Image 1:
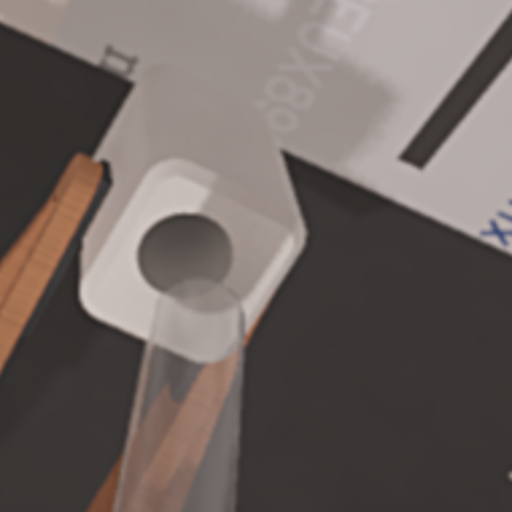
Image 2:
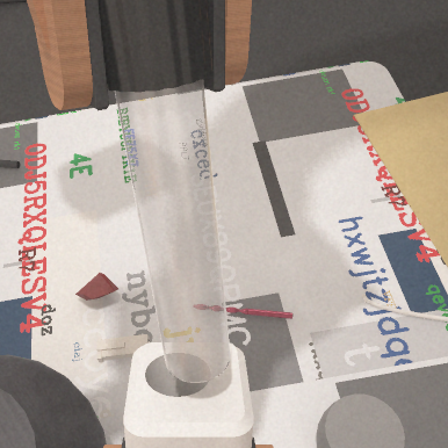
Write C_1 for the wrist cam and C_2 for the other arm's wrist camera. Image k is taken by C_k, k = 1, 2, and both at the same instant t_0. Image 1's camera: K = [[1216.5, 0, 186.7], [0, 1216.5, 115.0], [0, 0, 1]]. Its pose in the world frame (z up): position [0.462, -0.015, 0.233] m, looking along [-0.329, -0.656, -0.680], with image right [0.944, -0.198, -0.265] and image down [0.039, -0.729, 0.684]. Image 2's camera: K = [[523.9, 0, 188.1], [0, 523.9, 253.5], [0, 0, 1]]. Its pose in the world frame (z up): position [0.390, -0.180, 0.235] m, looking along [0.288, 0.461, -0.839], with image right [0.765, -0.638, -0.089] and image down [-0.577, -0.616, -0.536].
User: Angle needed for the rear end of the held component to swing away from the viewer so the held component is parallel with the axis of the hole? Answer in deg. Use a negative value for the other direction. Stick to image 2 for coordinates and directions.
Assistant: +4
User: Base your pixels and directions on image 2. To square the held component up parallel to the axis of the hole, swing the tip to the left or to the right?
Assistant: Left
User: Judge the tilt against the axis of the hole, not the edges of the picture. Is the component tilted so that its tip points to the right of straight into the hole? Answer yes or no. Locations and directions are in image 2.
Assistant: yes
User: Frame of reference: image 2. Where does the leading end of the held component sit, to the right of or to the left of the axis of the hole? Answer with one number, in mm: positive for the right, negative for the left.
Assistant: +4
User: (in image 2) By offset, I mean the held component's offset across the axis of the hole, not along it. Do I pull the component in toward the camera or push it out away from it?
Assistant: Push it out away from the camera, 4 mm.
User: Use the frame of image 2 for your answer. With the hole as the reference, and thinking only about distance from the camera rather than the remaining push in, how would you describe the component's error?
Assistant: Closer to the camera than the target
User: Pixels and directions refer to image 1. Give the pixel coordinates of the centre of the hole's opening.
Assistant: (184, 256)
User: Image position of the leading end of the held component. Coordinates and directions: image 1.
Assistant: (199, 315)
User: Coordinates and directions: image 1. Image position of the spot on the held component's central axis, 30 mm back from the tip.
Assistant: (182, 450)
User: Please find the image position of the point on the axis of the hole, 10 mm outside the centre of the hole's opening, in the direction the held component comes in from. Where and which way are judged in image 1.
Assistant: (188, 291)
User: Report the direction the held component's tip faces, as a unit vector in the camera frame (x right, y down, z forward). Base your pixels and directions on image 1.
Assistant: [0.07, -0.37, 0.93]
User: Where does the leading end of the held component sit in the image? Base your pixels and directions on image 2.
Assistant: (198, 361)
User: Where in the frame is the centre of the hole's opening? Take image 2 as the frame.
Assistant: (177, 373)
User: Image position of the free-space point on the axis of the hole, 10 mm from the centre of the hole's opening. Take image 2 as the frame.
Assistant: (177, 335)
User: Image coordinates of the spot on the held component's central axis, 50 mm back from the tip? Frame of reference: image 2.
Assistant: (163, 115)
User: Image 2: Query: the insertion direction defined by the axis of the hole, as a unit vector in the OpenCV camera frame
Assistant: [0.00, 0.88, 0.47]
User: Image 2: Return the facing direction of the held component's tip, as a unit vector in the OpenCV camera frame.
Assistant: [0.12, 0.84, 0.52]
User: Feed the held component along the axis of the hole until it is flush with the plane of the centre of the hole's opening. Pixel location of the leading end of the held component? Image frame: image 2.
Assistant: (198, 387)
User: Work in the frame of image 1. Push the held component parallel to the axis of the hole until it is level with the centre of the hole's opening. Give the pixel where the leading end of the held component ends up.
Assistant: (196, 291)
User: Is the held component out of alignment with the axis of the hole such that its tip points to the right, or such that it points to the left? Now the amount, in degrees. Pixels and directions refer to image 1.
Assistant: Right, 7 deg
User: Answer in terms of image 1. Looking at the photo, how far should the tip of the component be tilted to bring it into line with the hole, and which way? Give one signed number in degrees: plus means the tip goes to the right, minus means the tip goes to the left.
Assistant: -7°
